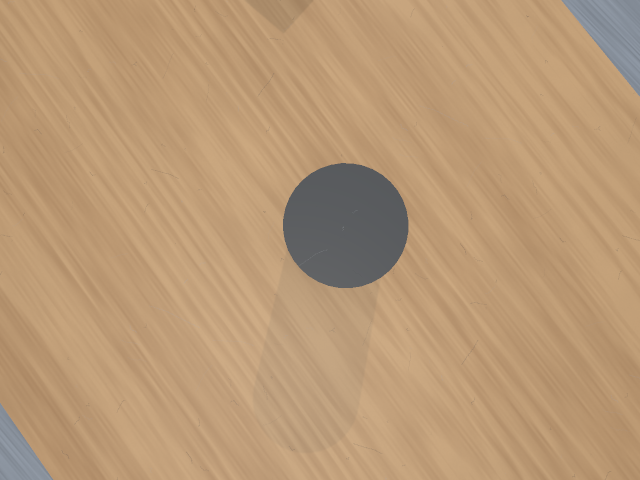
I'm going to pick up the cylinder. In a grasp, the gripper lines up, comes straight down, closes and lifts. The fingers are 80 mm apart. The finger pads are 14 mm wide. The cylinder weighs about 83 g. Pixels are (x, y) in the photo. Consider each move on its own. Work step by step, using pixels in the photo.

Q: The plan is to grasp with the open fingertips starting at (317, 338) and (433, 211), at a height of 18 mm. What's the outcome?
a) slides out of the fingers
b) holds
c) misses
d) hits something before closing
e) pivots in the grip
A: Way in: clear.
The fingers overlap it by 31 mm from their tips.
They meet a corner or a slope.
That's too steep for friction to hold.
Answer: a

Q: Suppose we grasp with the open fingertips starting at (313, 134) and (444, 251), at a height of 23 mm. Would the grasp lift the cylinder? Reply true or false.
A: Way in: clear.
The fingers overlap it by 26 mm from their tips.
They meet a corner or a slope.
That's too steep for friction to hold.
Answer: false

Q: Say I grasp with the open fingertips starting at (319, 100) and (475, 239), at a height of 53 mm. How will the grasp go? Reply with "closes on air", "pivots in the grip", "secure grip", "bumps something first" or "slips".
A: Way in: clear.
Between the pads: nothing. They close 4 mm short of it.
Answer: closes on air

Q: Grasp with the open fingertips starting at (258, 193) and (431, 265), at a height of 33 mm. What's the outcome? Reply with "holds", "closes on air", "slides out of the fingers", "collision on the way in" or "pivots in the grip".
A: Way in: clear.
The fingers overlap it by 16 mm from their tips.
Width at the pads: 48 mm
Once gripped, the pads press on it head-on.
Weight: about 83 g
Center of mass: (342, 230), 0 mm horizontally from the middle of where it's gripped
The pads can hold that.
Answer: holds

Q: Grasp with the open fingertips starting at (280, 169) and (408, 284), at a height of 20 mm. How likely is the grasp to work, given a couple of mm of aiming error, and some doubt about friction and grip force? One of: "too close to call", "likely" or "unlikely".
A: Way in: clear.
The fingers overlap it by 29 mm from their tips.
Width at the pads: 48 mm
Once gripped, the pads press on it head-on.
Weight: about 83 g
Center of mass: (342, 230), 2 mm horizontally from the middle of where it's gripped
The pads can hold that.
Answer: likely
